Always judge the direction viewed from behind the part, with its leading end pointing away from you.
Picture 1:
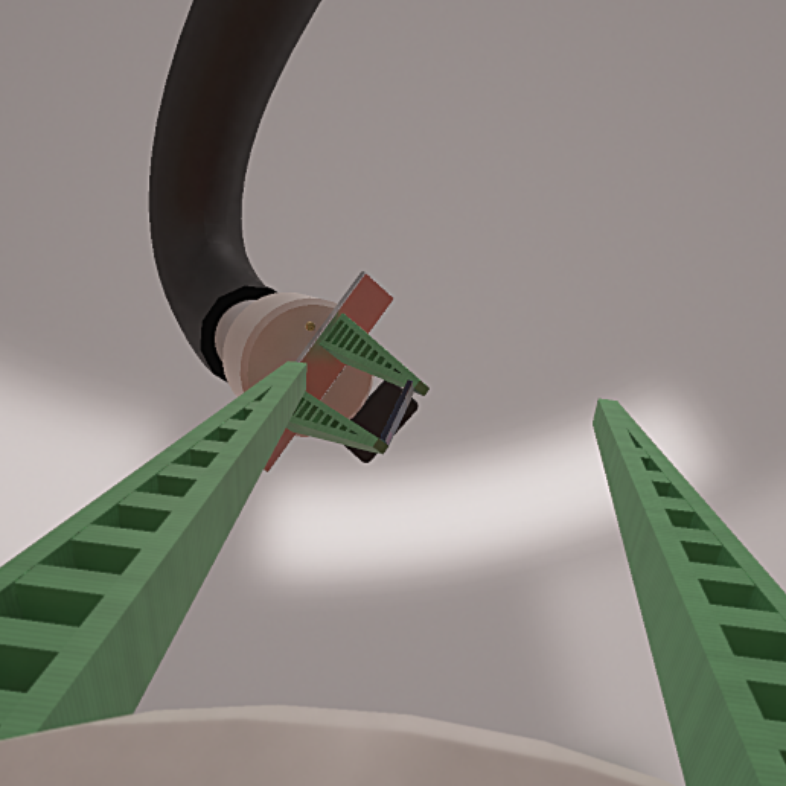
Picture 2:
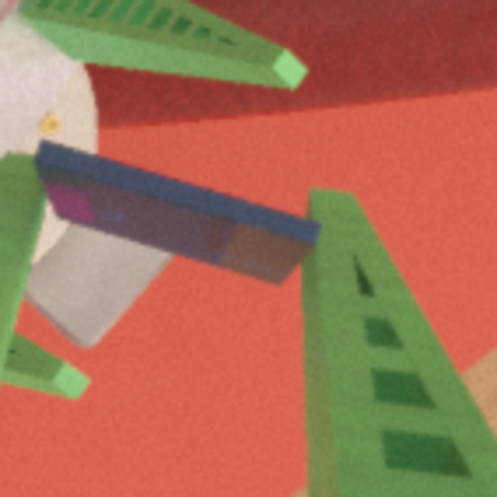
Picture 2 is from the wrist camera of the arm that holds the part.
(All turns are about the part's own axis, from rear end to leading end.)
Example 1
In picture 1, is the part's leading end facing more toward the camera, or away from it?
toward

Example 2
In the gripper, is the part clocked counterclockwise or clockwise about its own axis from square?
clockwise
